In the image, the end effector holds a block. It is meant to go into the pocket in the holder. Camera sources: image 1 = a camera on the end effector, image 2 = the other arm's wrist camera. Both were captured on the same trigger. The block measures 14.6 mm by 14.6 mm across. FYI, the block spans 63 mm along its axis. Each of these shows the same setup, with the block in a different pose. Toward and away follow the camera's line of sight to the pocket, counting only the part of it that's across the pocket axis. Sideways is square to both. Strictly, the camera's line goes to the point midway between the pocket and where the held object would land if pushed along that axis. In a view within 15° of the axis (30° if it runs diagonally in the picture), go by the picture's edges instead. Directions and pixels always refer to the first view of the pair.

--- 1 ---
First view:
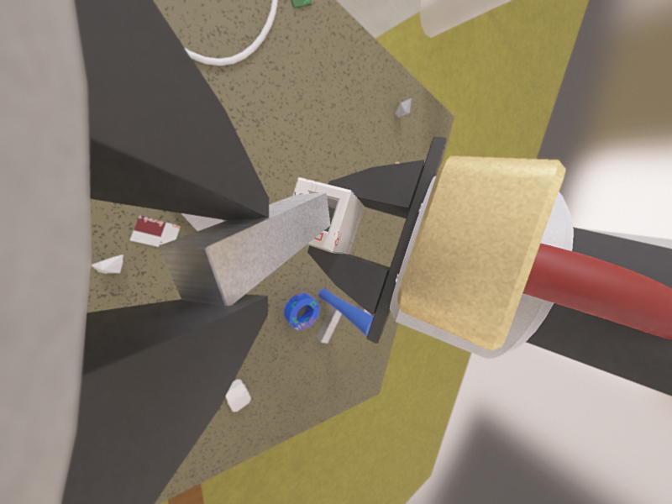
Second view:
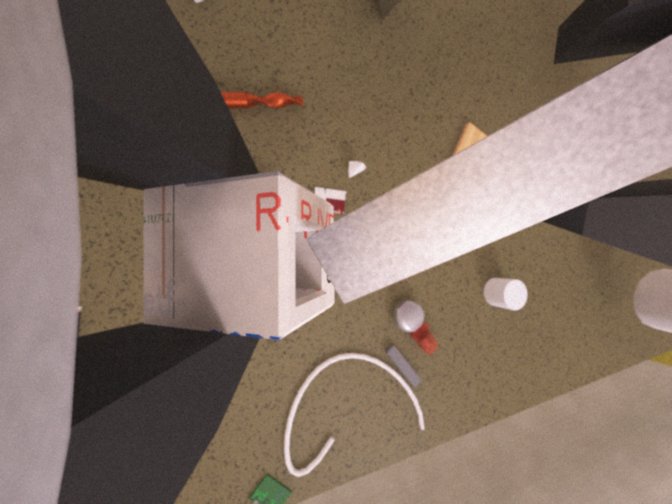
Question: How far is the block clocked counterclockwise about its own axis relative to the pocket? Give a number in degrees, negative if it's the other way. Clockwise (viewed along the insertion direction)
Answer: 17

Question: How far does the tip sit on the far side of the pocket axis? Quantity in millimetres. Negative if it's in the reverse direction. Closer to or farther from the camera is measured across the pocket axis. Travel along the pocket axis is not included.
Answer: 0.1

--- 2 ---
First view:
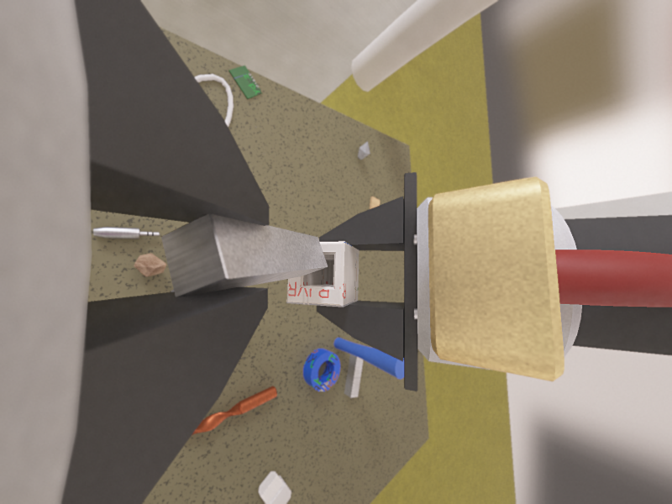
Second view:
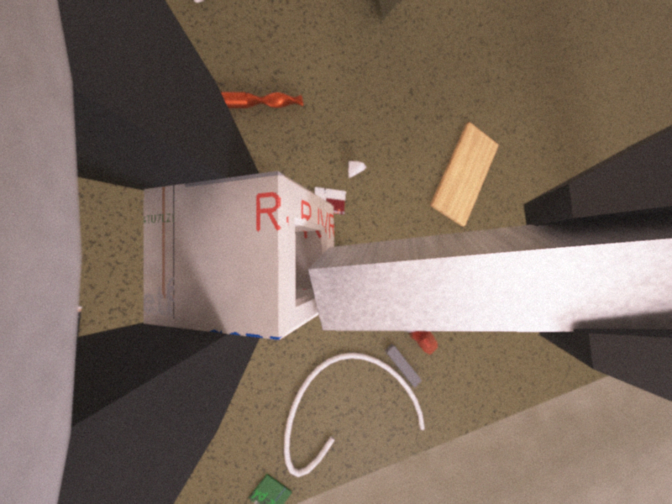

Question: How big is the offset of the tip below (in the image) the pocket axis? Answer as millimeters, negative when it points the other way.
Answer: -5.4

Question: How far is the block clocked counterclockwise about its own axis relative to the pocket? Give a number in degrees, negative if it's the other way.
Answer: 19

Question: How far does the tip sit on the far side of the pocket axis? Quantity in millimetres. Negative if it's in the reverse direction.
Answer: 4.8

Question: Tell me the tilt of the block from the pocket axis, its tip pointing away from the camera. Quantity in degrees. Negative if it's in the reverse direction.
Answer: 1
